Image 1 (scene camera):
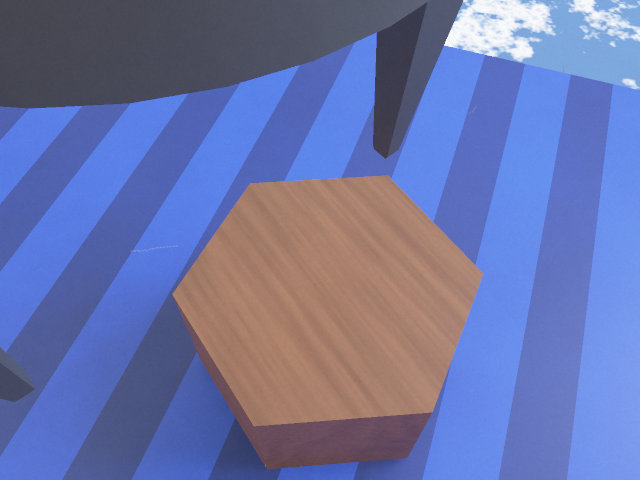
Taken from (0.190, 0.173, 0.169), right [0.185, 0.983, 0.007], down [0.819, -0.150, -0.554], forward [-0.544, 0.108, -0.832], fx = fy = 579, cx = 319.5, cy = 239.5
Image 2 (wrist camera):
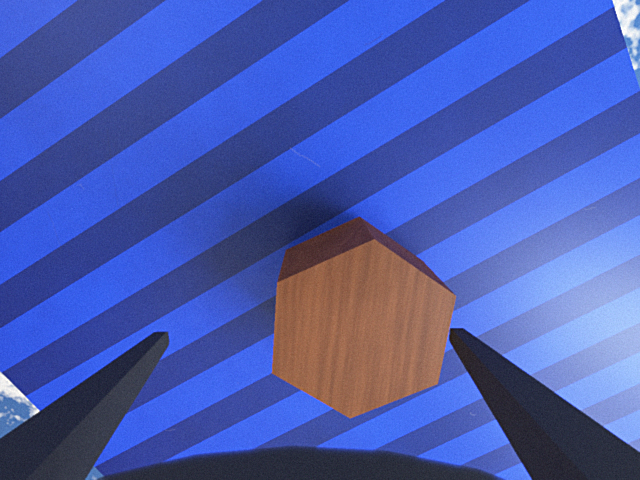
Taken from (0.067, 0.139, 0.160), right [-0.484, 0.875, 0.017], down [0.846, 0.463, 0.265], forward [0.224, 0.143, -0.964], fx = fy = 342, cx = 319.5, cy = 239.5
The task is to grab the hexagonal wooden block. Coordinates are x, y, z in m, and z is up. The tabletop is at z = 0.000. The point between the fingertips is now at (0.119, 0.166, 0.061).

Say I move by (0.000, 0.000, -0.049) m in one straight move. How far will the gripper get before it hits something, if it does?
About 0.021 m

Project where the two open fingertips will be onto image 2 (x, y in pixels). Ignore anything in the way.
(212, 280) and (409, 278)
